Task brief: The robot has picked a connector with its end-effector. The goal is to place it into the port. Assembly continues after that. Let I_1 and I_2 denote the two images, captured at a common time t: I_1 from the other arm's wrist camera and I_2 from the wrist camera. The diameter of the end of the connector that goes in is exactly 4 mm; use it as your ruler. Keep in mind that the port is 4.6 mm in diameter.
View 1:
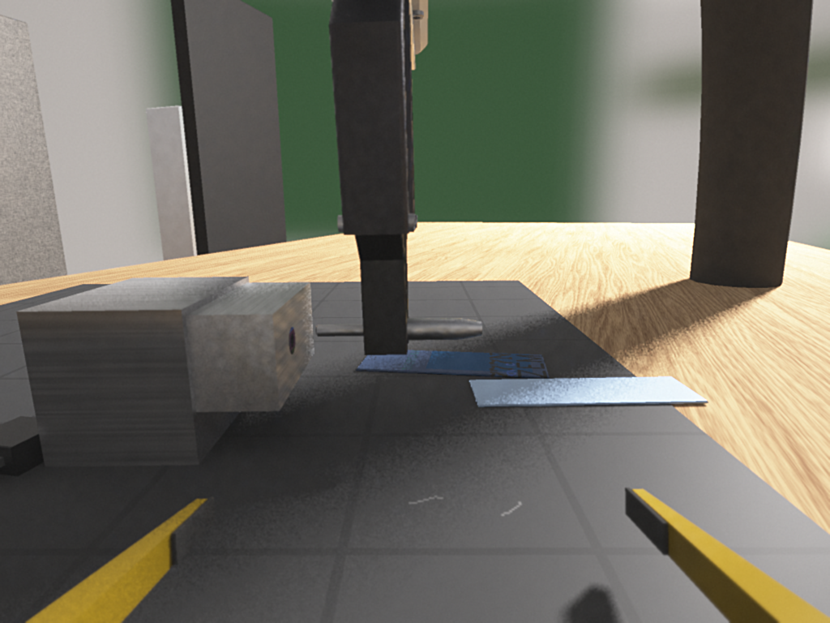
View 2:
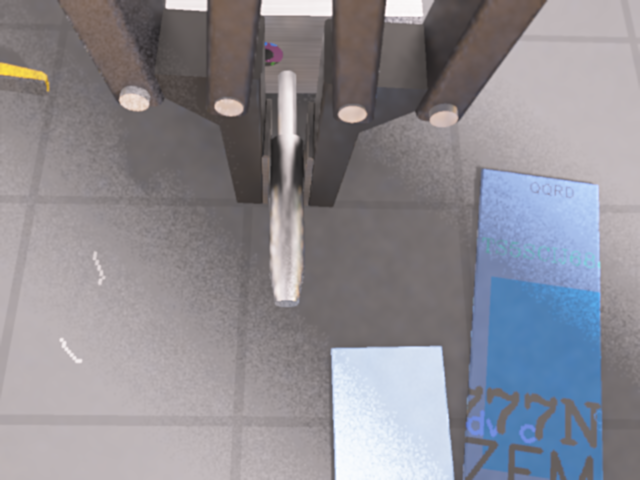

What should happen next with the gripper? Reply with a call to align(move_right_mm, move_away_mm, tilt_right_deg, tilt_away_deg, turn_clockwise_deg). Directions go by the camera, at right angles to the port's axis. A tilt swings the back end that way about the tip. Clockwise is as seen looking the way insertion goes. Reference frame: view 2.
align(-5.3, 2.0, 0, 0, 0)

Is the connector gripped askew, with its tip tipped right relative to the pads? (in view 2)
No

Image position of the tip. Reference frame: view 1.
[316, 330]

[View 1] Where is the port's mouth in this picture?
[292, 340]

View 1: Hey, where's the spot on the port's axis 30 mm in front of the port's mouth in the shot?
[386, 339]

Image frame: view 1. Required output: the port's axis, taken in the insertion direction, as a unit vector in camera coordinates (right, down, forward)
[-1.00, 0.01, -0.01]

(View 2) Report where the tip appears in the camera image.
[287, 74]

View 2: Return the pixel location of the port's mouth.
[264, 54]

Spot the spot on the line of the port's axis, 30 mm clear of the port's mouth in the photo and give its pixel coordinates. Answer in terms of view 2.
[261, 167]

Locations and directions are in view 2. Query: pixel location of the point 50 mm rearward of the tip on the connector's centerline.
[286, 282]

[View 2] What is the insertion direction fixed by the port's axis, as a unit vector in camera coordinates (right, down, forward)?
[-0.02, -0.92, 0.39]

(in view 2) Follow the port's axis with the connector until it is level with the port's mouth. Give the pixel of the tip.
[287, 49]

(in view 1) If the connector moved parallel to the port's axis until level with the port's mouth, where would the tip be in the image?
[295, 330]
